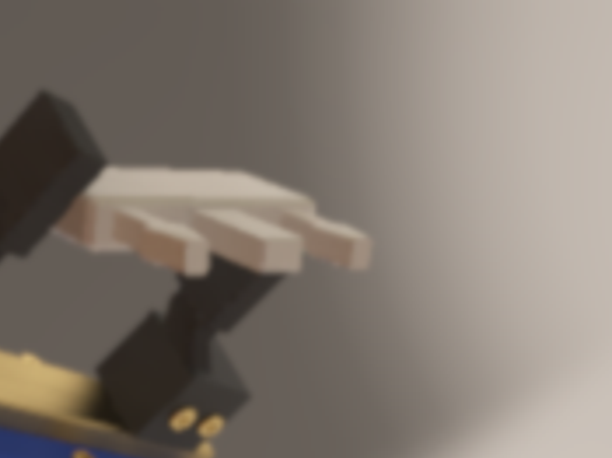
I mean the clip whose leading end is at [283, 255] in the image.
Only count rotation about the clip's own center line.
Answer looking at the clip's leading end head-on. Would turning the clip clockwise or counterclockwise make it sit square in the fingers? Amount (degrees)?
clockwise, 19°

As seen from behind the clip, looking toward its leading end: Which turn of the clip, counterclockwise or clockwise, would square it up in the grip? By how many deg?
counterclockwise, 19°

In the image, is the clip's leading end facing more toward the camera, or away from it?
toward

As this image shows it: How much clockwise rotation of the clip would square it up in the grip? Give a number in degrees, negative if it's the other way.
19

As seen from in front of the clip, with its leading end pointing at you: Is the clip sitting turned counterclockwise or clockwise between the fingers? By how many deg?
counterclockwise, 19°
